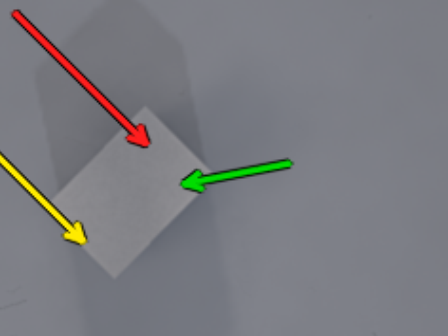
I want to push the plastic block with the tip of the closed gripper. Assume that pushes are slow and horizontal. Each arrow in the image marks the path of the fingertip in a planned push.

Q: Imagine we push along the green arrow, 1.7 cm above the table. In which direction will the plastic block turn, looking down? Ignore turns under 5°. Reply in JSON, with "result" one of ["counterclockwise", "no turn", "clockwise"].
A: {"result": "no turn"}
